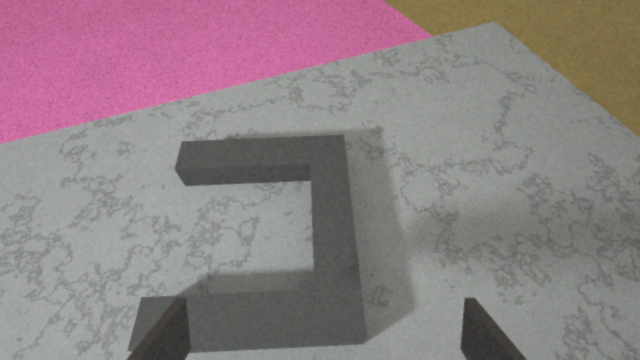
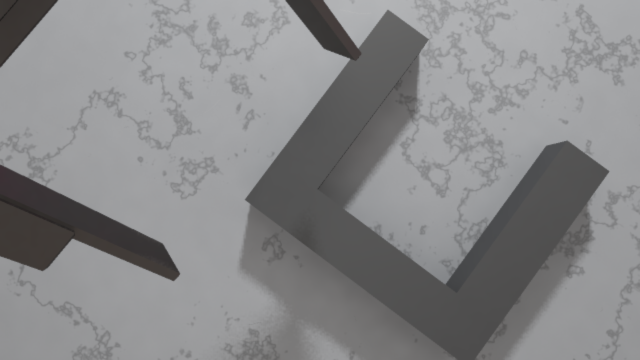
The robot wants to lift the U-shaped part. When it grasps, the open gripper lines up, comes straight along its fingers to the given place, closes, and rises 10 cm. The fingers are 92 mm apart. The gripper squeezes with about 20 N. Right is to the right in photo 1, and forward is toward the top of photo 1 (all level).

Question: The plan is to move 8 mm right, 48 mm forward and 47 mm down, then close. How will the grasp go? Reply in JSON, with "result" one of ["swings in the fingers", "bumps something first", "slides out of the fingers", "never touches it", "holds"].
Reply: {"result": "holds"}

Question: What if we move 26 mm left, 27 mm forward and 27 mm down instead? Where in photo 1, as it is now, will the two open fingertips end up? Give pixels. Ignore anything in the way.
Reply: [166, 269] and [367, 269]

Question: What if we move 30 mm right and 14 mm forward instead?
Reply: [280, 279] and [534, 279]

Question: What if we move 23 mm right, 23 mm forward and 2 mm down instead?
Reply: [264, 258] and [504, 257]

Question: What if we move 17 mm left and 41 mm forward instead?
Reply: [171, 215] and [395, 214]
